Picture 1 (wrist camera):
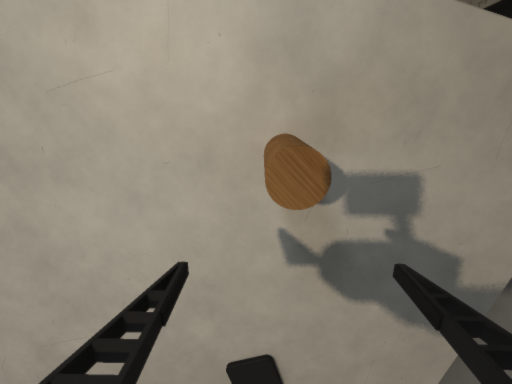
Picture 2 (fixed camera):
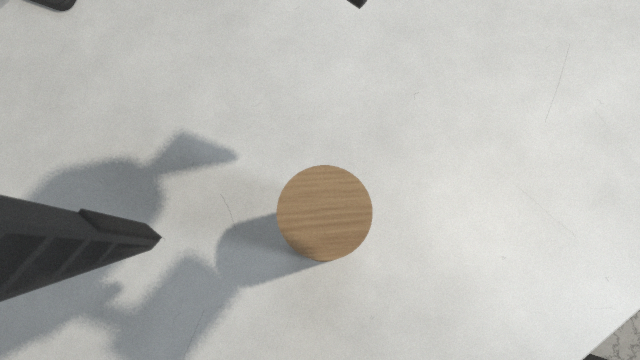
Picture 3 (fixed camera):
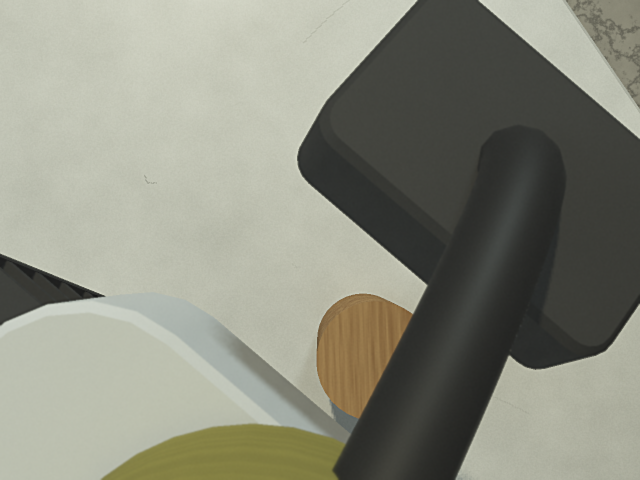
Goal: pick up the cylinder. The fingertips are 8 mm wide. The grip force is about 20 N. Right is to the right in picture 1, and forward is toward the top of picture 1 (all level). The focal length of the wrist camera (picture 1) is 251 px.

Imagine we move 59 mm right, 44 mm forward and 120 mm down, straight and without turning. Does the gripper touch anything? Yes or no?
Yes

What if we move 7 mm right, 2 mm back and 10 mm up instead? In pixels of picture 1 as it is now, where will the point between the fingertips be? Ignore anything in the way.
(307, 284)

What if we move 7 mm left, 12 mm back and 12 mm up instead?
(278, 305)

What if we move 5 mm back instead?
(289, 277)

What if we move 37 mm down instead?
(284, 235)
